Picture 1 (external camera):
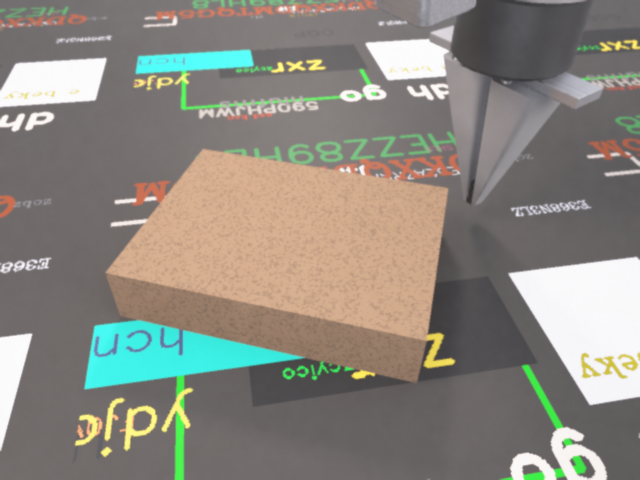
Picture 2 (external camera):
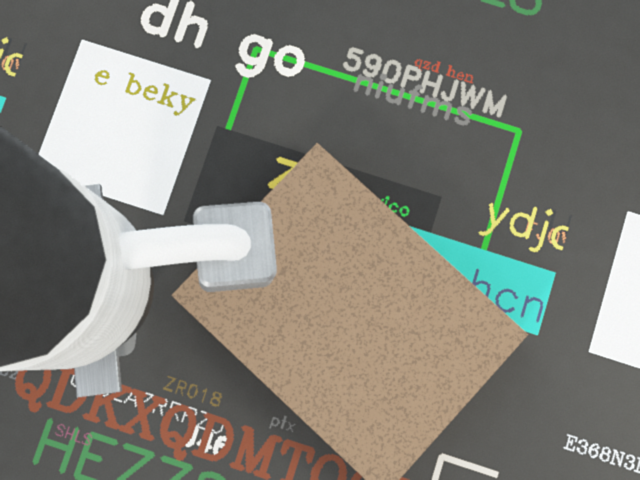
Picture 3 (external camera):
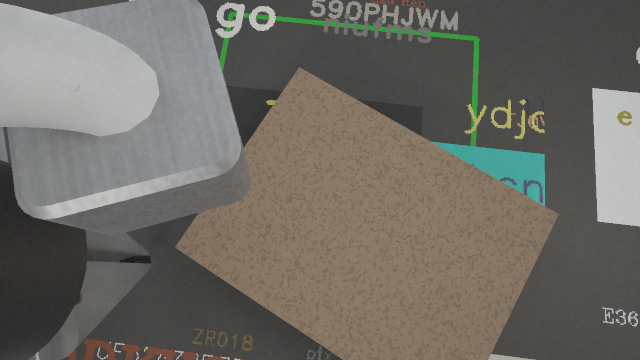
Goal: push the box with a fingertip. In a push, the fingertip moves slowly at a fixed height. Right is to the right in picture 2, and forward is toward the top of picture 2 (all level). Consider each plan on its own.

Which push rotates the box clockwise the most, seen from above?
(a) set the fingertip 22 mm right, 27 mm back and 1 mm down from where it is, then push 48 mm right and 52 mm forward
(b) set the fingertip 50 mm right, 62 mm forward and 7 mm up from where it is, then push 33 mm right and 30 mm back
(a)

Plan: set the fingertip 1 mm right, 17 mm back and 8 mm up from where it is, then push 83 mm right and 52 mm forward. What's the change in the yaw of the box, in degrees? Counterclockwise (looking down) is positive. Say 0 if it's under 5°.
-26

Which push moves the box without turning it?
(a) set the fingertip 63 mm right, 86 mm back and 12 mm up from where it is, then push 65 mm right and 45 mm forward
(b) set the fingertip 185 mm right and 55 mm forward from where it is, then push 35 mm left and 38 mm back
(b)

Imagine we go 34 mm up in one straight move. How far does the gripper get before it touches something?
All the way

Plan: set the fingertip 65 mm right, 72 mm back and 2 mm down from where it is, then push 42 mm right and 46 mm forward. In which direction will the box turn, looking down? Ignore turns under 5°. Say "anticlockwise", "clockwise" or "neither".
neither

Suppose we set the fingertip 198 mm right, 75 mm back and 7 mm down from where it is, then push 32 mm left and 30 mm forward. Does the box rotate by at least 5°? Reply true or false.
false

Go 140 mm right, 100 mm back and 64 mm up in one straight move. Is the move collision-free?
Yes.
